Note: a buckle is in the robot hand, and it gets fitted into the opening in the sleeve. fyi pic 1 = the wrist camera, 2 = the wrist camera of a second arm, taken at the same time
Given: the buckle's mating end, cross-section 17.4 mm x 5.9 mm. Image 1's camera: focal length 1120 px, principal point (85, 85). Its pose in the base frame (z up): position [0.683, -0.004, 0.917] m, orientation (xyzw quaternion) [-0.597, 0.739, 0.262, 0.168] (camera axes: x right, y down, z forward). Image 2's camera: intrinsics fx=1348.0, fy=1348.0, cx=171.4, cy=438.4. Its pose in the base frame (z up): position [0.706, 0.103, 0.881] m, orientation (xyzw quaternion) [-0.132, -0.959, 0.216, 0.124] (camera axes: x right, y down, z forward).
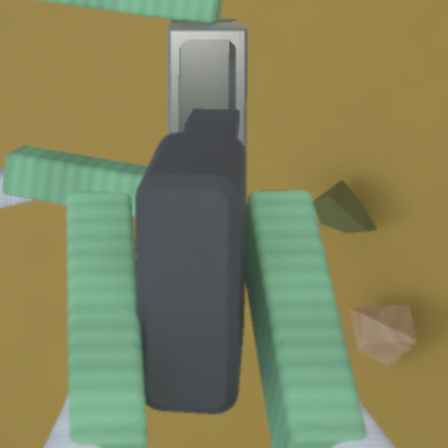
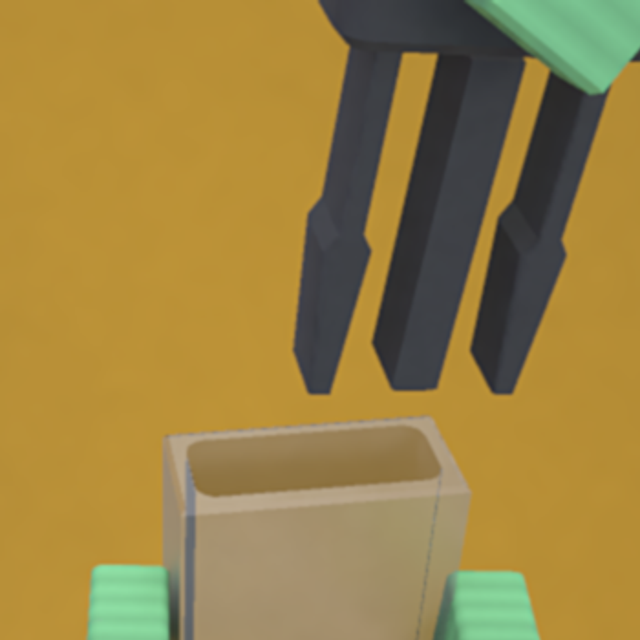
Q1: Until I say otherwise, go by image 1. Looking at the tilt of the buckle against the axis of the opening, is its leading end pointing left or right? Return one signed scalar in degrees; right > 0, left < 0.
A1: 5
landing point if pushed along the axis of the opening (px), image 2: (393, 446)
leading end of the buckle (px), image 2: (402, 371)
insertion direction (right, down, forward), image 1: [0.09, -0.09, 0.99]
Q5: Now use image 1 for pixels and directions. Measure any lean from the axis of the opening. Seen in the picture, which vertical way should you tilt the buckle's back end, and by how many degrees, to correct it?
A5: Up, 5°
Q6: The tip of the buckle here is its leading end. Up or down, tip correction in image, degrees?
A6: Down 5°
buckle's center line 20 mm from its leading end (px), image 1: (205, 217)
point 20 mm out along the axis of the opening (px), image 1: (210, 132)
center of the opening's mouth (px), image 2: (312, 459)
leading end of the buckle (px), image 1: (215, 171)
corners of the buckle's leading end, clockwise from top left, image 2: (291, 348), (489, 348), (514, 394), (308, 395)
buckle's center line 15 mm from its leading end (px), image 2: (447, 191)
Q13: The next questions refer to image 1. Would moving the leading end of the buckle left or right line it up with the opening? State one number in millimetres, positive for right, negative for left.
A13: -1.0
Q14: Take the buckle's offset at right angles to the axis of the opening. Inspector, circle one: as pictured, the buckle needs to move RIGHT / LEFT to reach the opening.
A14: Left
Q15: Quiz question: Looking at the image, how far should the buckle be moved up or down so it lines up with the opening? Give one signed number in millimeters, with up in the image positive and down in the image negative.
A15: +6.5 mm
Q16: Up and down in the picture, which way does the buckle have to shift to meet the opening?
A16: Up
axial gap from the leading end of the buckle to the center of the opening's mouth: 6.8 mm
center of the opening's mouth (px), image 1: (207, 112)
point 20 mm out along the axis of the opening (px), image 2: (331, 219)
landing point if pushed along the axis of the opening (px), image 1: (214, 162)
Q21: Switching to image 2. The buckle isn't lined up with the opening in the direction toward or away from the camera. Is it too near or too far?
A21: Too far
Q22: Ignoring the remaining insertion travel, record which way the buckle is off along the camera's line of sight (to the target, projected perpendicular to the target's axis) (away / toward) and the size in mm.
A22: Away, 2.9 mm
